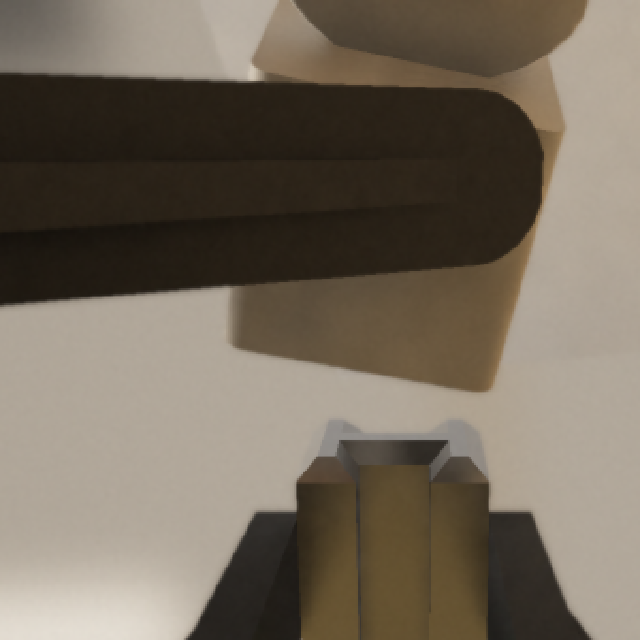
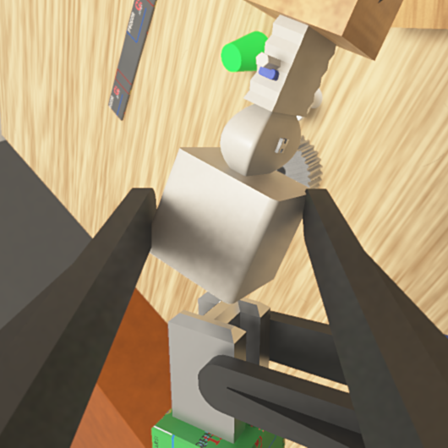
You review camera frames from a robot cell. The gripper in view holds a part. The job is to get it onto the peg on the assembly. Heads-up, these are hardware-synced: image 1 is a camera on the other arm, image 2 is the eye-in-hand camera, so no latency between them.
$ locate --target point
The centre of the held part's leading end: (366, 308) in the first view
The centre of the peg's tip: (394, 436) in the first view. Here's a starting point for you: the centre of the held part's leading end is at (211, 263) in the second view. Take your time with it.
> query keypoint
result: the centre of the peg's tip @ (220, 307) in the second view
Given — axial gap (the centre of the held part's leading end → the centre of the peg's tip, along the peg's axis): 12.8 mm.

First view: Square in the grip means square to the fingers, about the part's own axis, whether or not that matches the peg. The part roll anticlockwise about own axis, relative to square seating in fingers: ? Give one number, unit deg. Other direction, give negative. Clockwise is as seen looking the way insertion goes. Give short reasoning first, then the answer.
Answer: Across its leading end, its midline runs from (240, 285) to (489, 331)
Square in the fingers, that would run from (247, 317) to (473, 301)
So it's rolled about 28° clockwise
Final answer: -28

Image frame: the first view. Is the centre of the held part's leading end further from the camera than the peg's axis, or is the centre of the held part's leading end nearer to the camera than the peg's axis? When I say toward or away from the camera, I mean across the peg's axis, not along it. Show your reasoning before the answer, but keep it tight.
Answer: The first view: leading end at (366, 308), peg at (394, 436)
The second view: leading end at (211, 263), peg at (220, 307)
Let g be the gap along the axis, d the offset away from the first view's camera, and s the offset to the right in the first view
s ≈ -2.7 mm
In the first view it looks 12.6 mm out along the axis: 0.97 g + 0.26 d = 12.6
In the second view it looks -2.1 mm across the axis (right is positive): -0.87 d + 0.5 s = -2.1
Solving: g = 12.8 mm, d = 0.9 mm
Final answer: further

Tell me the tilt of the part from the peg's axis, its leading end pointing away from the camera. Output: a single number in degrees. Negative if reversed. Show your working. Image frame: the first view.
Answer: If it were straight, the part would be seen about 81° from end-on
It's seen about 63° from end-on
Its rear end leans 81 - 63 = 18° nearer to the camera, so its leading end points further from the camera
Final answer: 18

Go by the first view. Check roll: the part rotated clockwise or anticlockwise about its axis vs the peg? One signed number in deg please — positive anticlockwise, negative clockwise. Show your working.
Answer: Across its leading end, its midline runs from (240, 285) to (489, 331)
Matched to the peg, that would run from (240, 284) to (489, 332)
So it's rolled about 1° anticlockwise
Final answer: 1

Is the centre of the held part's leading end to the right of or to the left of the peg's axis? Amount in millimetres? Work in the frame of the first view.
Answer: 2.7 mm left

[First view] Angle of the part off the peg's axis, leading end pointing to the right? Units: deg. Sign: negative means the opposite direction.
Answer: -11

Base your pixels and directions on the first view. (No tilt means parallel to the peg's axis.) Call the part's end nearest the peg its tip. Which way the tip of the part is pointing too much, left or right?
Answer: It points too much to the left.
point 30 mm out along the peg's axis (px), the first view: (392, 123)
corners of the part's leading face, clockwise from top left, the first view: (256, 232), (485, 276), (493, 397), (220, 348)
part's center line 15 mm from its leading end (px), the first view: (393, 161)
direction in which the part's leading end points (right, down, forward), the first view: [-0.19, 0.76, 0.62]
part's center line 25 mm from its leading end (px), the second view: (251, 168)
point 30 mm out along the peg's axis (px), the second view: (219, 191)
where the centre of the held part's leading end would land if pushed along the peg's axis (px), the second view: (212, 311)
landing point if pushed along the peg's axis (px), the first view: (368, 434)
